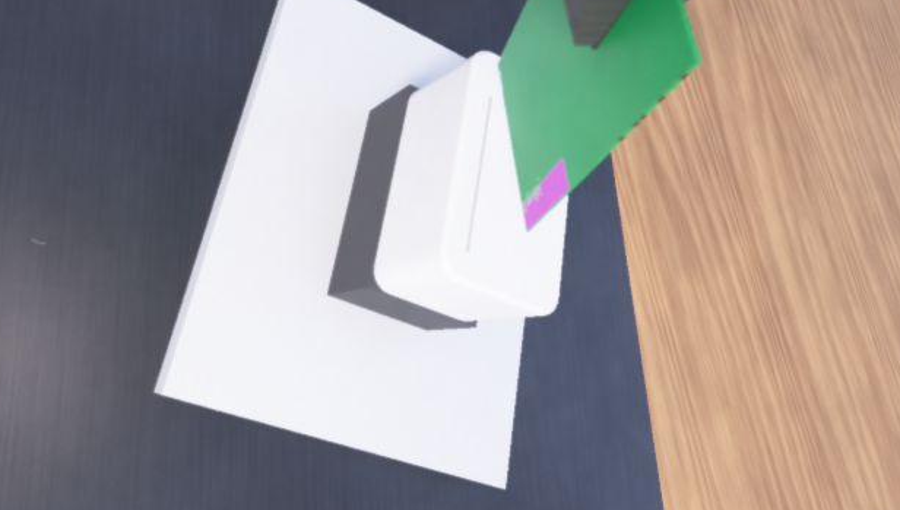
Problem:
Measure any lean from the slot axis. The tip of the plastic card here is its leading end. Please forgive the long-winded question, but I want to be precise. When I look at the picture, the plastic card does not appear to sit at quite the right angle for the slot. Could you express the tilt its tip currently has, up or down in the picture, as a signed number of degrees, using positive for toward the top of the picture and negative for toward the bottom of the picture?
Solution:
-17°
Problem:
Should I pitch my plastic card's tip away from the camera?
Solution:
No.
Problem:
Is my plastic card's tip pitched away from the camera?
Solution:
Yes.
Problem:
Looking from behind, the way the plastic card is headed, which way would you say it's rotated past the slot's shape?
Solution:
Counterclockwise.
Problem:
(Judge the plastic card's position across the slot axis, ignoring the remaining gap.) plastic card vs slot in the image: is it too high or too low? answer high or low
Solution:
high
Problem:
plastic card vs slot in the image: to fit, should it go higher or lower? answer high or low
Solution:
low
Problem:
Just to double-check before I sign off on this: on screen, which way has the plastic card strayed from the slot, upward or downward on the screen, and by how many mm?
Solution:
Upward, 4 mm
